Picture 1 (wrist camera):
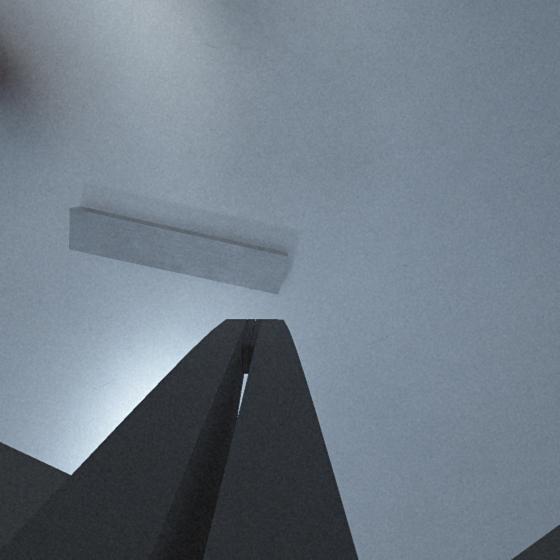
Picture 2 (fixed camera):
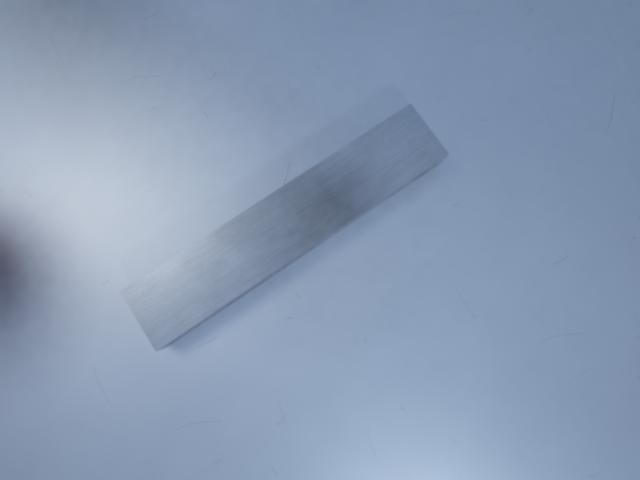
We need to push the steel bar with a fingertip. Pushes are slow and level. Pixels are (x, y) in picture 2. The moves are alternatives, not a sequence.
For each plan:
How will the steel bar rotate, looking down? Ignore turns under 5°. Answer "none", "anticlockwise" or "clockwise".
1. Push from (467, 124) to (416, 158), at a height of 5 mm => none
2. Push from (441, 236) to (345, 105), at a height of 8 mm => anticlockwise
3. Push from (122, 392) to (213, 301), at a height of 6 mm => none
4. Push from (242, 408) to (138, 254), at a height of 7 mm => clockwise
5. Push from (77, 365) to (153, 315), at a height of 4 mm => none
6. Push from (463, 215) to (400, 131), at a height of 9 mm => anticlockwise
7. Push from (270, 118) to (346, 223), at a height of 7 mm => clockwise
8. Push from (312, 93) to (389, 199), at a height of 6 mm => clockwise
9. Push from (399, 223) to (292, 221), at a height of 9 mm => anticlockwise
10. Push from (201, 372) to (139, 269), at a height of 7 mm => clockwise
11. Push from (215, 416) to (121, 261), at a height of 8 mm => clockwise
